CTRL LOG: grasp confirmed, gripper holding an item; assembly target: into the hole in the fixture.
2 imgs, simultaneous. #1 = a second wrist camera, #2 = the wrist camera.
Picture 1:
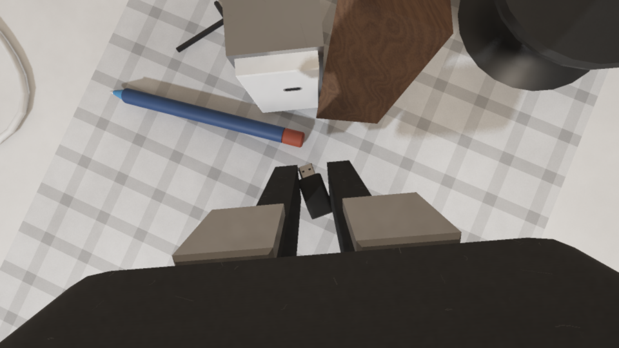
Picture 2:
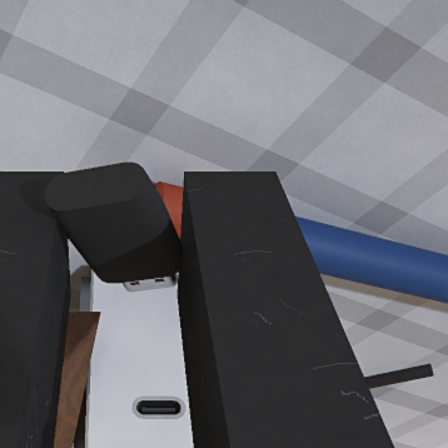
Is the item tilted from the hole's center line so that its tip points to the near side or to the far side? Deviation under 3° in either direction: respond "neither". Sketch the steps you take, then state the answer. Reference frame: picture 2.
Tip at (151, 282)
20 mm back along its center line: (115, 221)
If it were straight, that would be at (157, 189)
The difference has a component of 29.0 px to the near side
At about 6.02 px/mm, that's 29.0 / 6.02 = 4.8 mm
Its back end leans asin(4.8 / 20) = 14° that way, so its tip points to the far side
Answer: far side

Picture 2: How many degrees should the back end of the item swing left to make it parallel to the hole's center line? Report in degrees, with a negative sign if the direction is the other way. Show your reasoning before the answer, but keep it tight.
Tip at (151, 282)
20 mm back along its center line: (115, 221)
If it were straight, that would be at (157, 189)
The difference has a component of 38.3 px left
At about 8.05 px/mm, that's 38.3 / 8.05 = 4.8 mm
Its back end leans asin(4.8 / 20) = 14° that way, so its tip points right
Answer: -14
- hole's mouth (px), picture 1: (292, 89)
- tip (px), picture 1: (304, 165)
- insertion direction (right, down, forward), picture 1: [-0.09, -0.99, 0.05]
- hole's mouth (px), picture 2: (158, 407)
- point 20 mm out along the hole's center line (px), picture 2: (163, 358)
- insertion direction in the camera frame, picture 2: [0.01, 0.58, 0.82]
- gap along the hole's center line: 42.9 mm
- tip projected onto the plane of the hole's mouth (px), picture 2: (144, 407)
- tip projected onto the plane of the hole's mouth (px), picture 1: (297, 88)

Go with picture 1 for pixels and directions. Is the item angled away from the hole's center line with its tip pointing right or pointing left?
left
